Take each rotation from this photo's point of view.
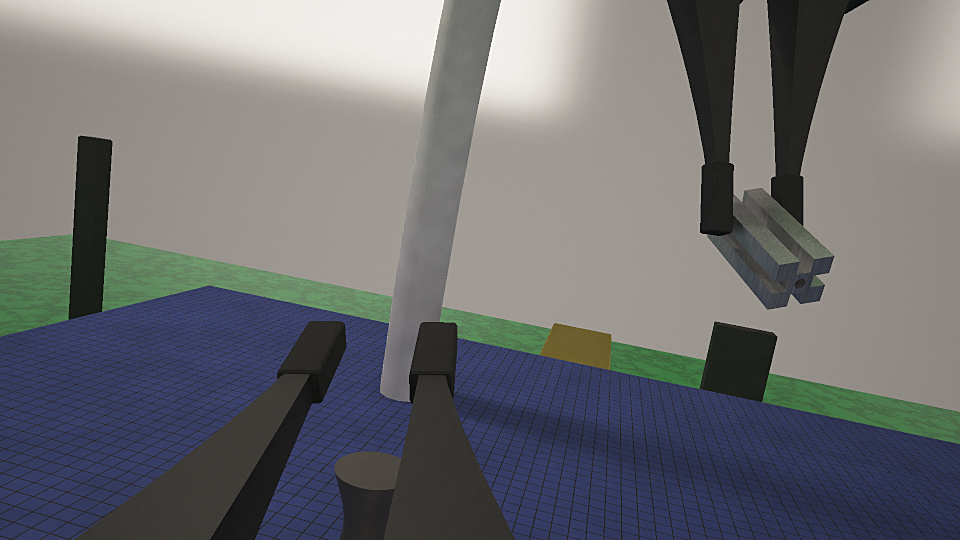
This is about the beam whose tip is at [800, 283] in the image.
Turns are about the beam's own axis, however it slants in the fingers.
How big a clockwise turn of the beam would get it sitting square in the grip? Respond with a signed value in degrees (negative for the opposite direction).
18.3
